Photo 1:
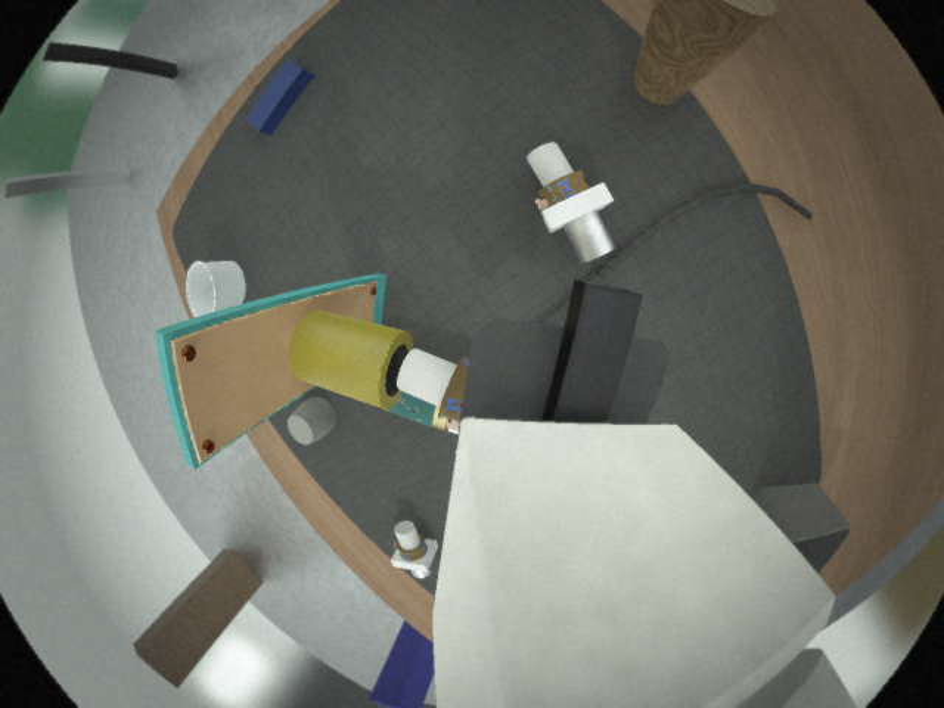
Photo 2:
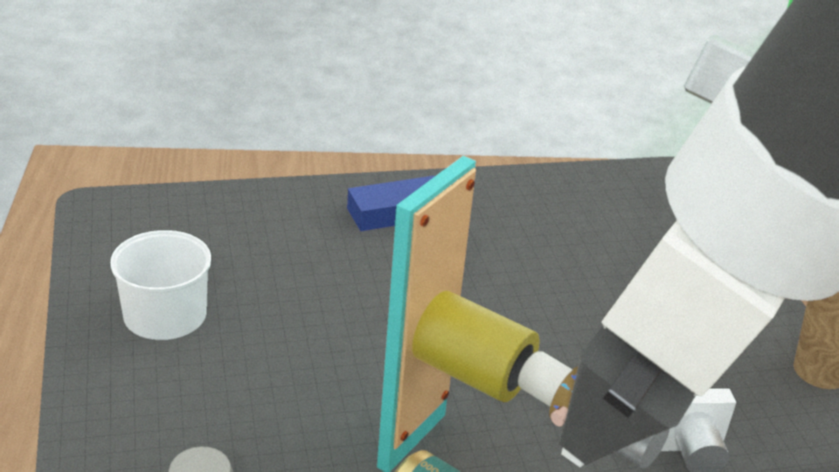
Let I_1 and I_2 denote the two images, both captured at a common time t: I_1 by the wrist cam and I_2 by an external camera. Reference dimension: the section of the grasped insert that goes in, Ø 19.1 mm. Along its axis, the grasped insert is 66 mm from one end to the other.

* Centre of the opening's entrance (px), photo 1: [397, 370]
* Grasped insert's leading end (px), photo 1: [406, 368]
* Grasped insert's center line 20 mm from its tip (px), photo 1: [449, 386]
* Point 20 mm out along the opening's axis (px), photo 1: [440, 382]
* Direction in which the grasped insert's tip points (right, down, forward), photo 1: [-0.92, -0.37, 0.10]
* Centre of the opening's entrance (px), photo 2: [520, 367]
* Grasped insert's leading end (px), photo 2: [530, 369]
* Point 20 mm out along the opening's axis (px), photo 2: [559, 386]
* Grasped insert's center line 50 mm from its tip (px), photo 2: [623, 426]
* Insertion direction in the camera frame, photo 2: [-0.83, -0.37, 0.42]
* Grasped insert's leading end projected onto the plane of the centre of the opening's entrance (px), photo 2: [522, 365]
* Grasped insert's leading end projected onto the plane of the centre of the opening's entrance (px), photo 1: [398, 366]
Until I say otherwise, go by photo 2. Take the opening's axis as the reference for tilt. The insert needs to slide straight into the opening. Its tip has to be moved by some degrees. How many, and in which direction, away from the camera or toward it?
6 degrees, toward the camera.
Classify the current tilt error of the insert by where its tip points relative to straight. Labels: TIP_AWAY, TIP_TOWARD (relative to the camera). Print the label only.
TIP_AWAY
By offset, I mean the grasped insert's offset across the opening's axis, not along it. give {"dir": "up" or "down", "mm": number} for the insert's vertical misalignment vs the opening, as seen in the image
{"dir": "up", "mm": 1}
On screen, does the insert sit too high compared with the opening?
Yes
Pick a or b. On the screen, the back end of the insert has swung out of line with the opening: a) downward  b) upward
a
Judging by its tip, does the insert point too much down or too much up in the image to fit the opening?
up
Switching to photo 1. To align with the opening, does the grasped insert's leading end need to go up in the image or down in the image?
Down
